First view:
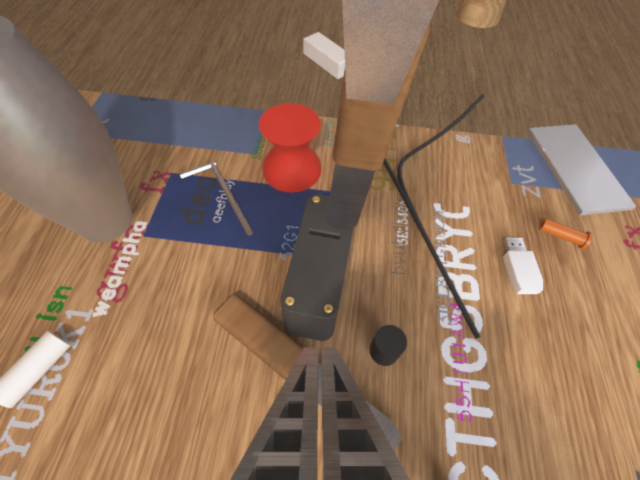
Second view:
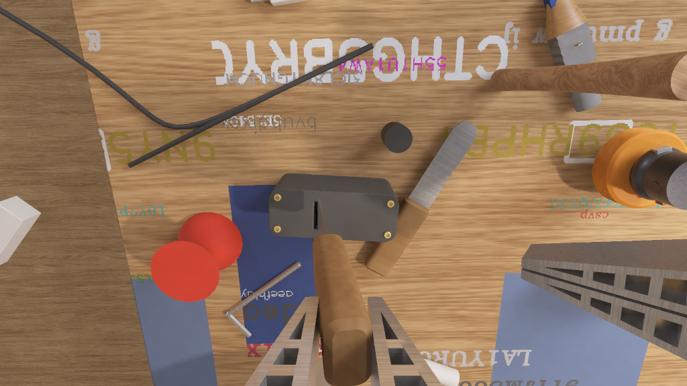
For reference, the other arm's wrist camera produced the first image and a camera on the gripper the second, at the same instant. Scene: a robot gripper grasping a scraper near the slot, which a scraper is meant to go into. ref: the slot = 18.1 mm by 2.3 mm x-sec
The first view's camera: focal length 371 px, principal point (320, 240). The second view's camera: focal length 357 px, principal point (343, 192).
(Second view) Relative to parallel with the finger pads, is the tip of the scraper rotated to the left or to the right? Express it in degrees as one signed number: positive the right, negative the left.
-7
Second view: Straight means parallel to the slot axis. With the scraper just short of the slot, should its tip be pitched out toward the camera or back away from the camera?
Out toward the camera
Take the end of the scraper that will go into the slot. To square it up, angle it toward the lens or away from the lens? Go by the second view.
Toward the lens
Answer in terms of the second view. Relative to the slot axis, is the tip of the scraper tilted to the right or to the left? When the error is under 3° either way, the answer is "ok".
left
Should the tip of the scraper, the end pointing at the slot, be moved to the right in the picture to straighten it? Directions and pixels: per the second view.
Yes
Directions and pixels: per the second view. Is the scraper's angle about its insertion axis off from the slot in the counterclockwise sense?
Yes.
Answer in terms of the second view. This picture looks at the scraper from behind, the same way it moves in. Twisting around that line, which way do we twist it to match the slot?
Clockwise.
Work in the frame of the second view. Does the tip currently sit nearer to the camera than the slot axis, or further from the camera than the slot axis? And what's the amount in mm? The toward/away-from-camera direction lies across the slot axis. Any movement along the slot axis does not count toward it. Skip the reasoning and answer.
9.2 mm nearer
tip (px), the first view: (340, 228)
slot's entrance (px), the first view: (324, 233)
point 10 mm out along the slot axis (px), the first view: (324, 224)
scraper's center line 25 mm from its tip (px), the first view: (345, 206)
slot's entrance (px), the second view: (315, 216)
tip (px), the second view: (318, 209)
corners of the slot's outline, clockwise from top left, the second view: (314, 202), (317, 202), (316, 229), (313, 229)
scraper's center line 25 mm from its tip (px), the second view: (321, 223)
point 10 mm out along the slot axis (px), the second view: (314, 222)
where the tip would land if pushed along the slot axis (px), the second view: (319, 202)
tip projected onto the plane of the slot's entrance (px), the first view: (338, 239)
